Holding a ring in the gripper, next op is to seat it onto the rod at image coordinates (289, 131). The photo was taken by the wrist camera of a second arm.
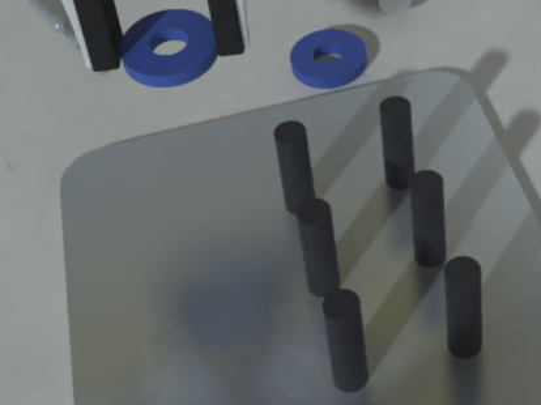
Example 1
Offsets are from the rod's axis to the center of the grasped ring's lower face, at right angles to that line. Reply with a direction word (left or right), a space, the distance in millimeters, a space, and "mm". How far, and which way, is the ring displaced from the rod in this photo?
left 25.3 mm

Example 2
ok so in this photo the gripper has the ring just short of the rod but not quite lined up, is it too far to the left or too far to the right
too far to the left

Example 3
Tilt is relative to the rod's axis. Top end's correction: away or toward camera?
away

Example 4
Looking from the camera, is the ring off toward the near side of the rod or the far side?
Far side

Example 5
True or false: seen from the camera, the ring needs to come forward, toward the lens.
True
